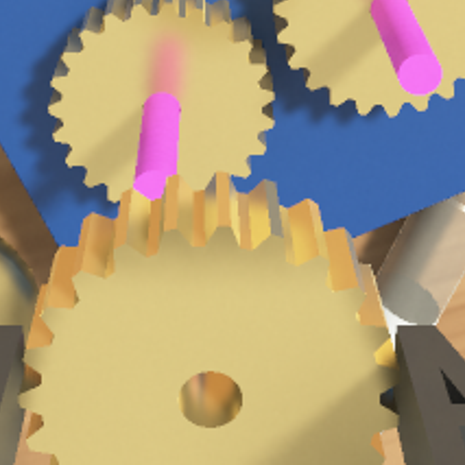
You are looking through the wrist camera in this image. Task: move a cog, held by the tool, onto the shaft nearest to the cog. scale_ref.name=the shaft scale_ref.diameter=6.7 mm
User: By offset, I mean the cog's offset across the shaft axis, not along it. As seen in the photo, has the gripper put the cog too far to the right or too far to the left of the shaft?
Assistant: It has put it too far to the right.

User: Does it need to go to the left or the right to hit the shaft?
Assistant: left

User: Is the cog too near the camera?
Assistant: Yes

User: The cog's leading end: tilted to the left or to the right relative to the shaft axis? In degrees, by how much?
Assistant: 0°
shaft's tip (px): (154, 189)
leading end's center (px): (209, 331)
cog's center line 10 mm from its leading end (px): (210, 383)
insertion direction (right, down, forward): [0.00, -0.27, 0.96]
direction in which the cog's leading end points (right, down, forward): [-0.01, -0.25, 0.97]
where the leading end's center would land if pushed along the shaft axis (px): (208, 160)
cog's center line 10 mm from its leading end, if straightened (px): (209, 385)
